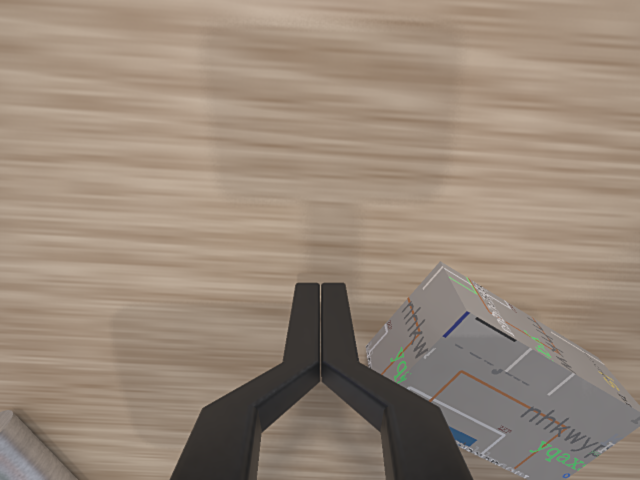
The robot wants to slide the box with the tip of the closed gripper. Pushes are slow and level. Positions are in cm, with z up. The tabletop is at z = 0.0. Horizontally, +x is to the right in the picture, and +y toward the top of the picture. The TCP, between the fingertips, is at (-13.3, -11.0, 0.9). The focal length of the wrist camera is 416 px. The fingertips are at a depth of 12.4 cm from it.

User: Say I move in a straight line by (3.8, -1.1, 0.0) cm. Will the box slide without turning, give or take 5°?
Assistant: No.
